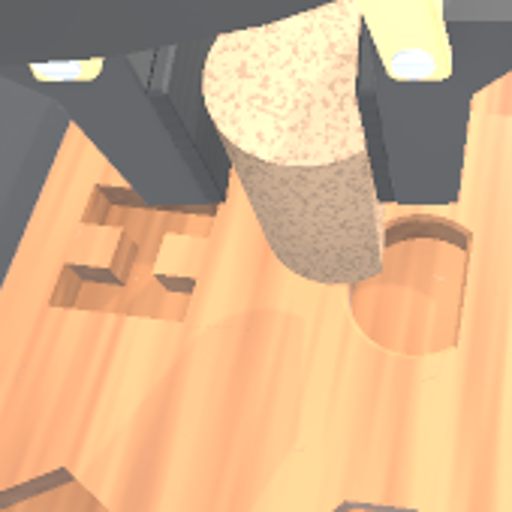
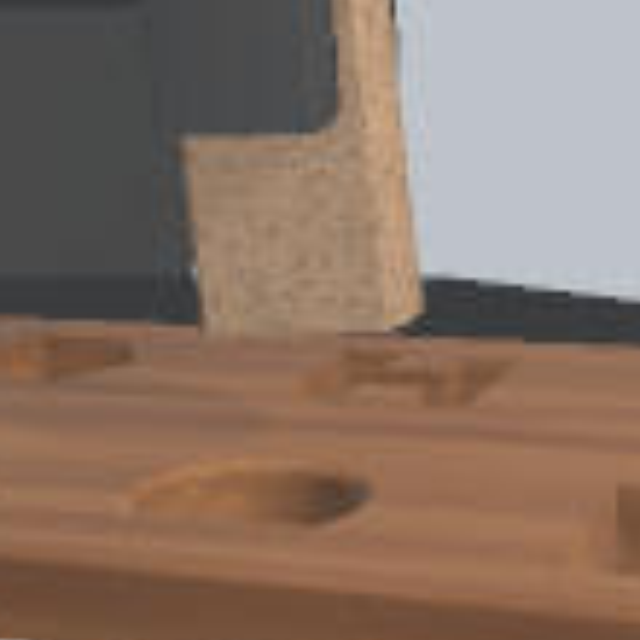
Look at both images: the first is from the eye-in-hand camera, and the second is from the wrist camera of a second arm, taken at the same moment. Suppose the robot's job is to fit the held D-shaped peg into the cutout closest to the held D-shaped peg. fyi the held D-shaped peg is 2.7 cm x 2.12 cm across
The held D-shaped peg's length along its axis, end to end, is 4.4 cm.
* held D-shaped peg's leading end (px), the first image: (341, 211)
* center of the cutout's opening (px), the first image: (418, 283)
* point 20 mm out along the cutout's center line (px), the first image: (412, 239)
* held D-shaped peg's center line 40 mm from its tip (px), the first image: (312, 89)
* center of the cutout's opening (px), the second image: (244, 495)
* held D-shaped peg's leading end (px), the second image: (311, 315)
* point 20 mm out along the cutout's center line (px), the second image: (234, 328)
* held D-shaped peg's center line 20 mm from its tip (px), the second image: (292, 154)
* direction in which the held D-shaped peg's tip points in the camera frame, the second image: [0.12, 0.99, 0.09]
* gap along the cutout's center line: 18.6 mm
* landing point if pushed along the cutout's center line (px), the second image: (320, 465)
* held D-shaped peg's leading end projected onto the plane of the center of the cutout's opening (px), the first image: (353, 254)
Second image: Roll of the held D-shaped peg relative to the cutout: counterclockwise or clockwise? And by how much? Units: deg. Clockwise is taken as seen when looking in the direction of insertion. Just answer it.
counterclockwise, 8°
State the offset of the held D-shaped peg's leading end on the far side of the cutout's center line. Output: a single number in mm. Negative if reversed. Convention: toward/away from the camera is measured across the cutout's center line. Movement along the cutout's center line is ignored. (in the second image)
10.7
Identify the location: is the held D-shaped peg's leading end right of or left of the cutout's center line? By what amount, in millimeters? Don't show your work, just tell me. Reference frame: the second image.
right, 9.3 mm
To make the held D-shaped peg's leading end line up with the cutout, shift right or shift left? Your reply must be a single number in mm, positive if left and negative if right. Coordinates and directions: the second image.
9.3
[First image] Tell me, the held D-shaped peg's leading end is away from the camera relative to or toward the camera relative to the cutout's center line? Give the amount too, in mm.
away, 9.0 mm
